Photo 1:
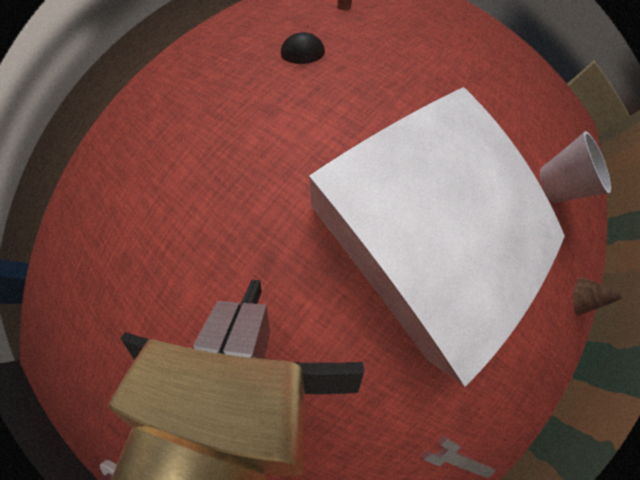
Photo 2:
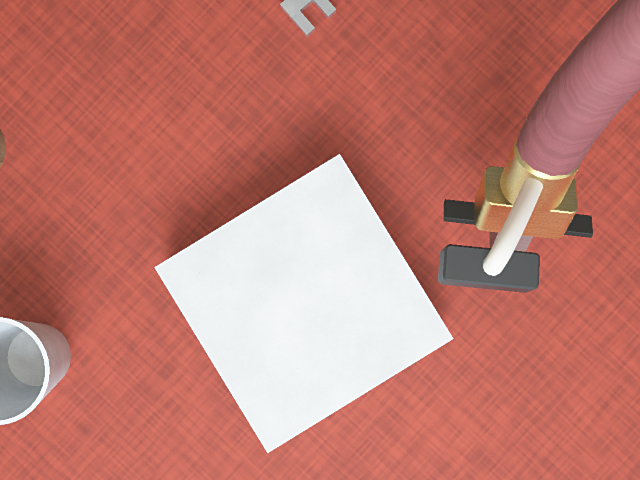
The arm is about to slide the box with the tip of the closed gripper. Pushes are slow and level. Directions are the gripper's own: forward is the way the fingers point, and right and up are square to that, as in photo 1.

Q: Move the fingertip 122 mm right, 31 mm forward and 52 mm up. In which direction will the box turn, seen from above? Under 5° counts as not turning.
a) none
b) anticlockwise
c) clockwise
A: c

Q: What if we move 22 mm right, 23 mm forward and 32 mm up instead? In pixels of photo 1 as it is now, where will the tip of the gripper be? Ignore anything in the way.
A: [289, 230]

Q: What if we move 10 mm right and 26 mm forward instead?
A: [276, 267]

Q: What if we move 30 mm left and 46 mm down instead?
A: [228, 329]

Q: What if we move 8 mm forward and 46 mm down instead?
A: [266, 326]

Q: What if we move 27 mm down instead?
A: [261, 315]
